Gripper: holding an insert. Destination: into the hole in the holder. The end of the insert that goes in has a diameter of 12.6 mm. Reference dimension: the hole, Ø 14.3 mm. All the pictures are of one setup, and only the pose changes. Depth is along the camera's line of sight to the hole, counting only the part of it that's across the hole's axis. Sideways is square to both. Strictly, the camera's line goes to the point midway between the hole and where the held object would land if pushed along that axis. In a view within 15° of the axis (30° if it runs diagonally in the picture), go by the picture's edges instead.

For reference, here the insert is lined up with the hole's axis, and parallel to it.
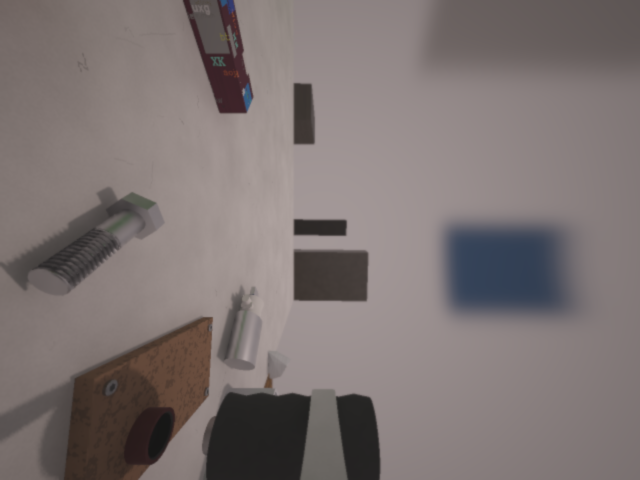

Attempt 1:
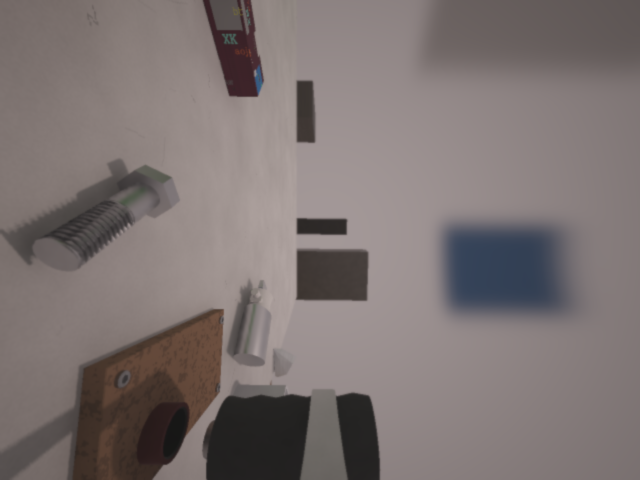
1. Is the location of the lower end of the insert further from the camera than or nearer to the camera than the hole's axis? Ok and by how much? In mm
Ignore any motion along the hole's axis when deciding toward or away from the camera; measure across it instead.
Further, 13.0 mm
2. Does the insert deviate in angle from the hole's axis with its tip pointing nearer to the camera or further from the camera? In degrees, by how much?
Further, 1.9°
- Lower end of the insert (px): [209, 438]
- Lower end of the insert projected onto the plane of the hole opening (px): [188, 438]
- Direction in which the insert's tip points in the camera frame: [-1.00, 0.03, 0.01]
